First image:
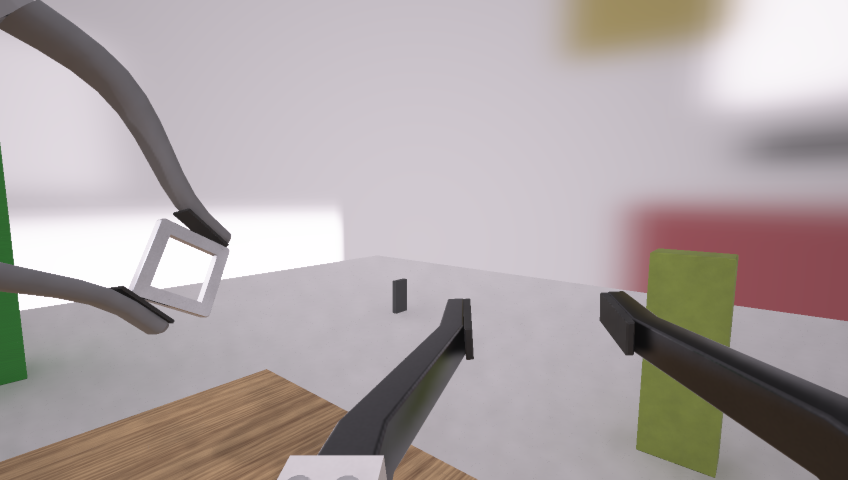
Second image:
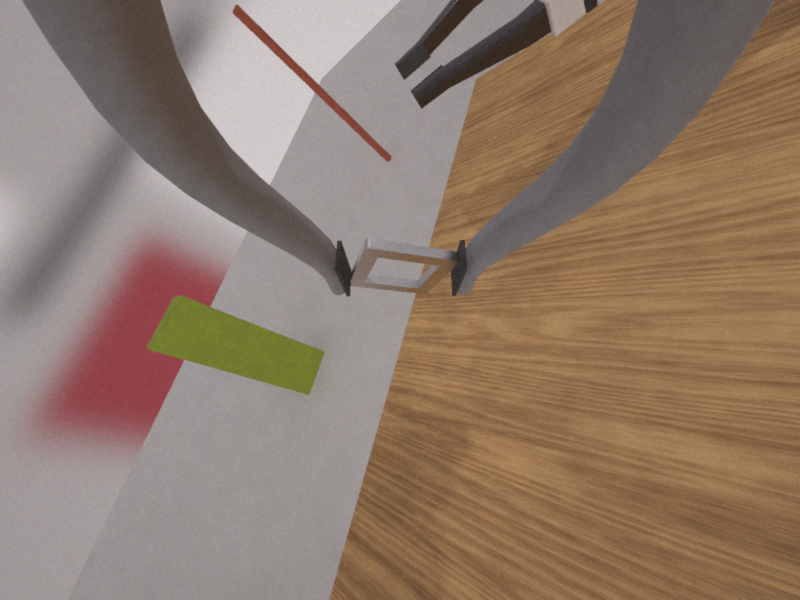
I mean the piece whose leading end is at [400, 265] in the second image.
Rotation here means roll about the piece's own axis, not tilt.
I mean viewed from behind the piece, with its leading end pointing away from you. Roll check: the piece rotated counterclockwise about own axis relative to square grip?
No
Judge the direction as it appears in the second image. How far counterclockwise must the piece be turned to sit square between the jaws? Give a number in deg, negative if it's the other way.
17.4
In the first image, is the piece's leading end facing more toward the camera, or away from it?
Toward
